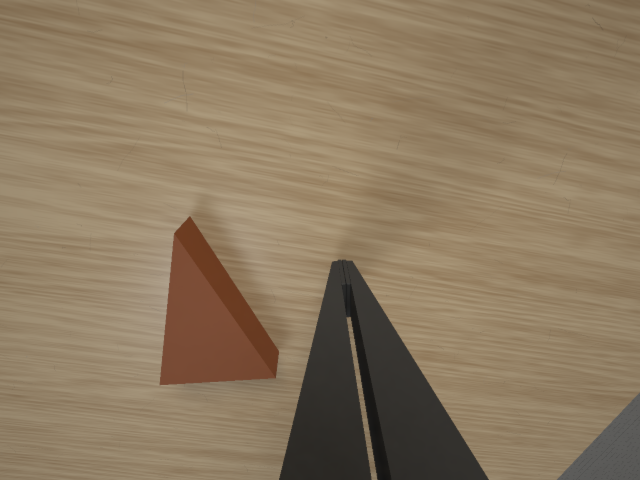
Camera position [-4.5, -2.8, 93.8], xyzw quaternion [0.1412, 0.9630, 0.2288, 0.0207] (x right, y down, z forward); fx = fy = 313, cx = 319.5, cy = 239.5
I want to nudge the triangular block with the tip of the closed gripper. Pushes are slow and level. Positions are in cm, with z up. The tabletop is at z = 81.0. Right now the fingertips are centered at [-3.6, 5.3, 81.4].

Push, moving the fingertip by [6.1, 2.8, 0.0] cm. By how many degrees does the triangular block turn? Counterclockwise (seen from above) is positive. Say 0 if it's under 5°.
-30
